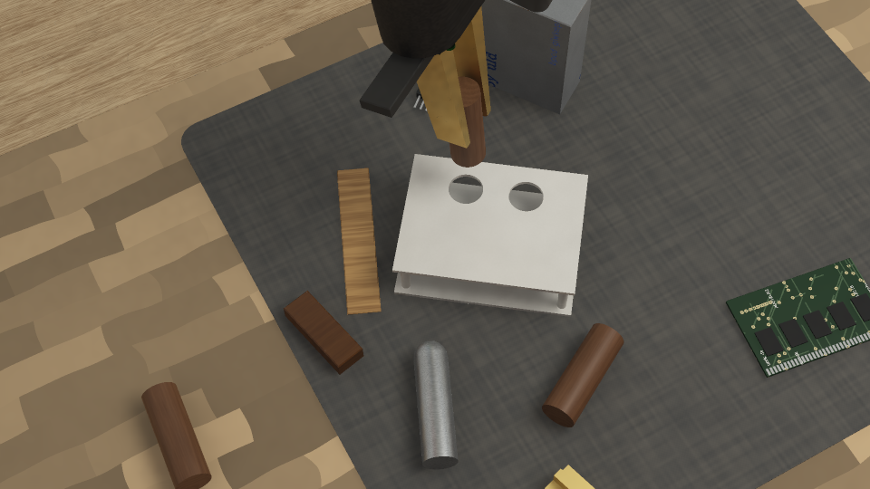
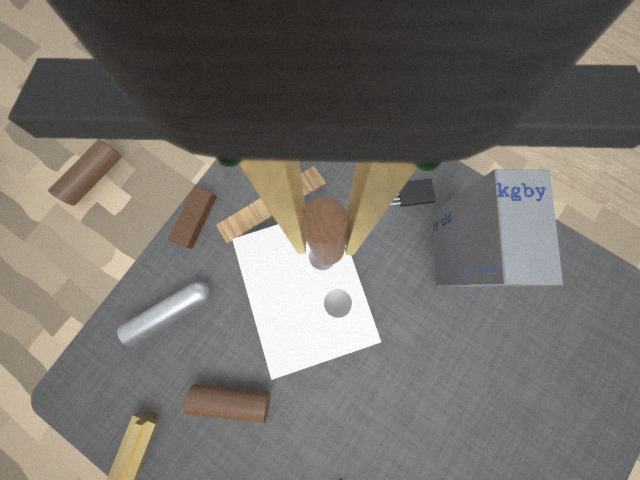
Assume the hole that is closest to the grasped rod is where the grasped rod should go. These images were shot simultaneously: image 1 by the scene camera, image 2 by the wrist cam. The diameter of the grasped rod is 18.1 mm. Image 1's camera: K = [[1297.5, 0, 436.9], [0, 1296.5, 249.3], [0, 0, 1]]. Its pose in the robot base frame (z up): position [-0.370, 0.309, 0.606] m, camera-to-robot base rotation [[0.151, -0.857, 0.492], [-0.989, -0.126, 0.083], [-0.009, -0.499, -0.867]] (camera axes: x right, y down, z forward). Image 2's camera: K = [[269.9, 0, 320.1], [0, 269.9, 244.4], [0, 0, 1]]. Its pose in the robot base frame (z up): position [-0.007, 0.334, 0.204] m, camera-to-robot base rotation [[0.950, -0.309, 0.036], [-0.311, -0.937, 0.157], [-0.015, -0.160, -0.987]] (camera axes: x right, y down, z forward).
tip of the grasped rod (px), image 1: (468, 152)
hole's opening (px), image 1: (465, 189)
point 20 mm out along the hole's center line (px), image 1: (466, 168)
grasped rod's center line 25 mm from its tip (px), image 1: (465, 124)
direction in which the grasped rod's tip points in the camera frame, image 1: [0.08, 0.48, 0.87]
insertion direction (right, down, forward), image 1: [0.01, 0.50, 0.87]
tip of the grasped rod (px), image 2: (328, 249)
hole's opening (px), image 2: (322, 256)
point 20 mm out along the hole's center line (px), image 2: (322, 252)
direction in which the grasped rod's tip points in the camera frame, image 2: [0.06, 0.22, 0.97]
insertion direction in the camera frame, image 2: [0.01, 0.16, 0.99]
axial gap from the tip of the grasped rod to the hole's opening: 29.2 mm
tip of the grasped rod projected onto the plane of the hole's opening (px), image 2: (327, 255)
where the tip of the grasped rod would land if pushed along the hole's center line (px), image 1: (467, 183)
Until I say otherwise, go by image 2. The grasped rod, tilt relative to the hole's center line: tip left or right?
right
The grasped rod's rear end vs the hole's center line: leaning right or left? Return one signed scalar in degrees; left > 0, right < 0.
+3
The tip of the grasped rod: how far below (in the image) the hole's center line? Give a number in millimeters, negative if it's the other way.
-0.7
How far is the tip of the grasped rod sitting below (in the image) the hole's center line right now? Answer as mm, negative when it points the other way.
-0.7
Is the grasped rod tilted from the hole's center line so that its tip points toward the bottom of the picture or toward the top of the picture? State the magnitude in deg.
down, 3°
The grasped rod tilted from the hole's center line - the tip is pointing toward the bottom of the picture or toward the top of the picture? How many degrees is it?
down, 3°
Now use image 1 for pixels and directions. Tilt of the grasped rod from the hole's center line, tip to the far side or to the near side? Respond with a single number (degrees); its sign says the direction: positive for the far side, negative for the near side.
+1
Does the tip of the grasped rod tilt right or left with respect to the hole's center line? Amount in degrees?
right, 4°
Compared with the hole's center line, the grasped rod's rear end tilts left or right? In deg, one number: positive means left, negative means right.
+4
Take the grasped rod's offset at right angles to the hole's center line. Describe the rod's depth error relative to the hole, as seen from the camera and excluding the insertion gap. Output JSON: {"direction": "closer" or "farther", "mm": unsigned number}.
{"direction": "farther", "mm": 3.5}
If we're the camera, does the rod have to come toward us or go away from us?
toward us
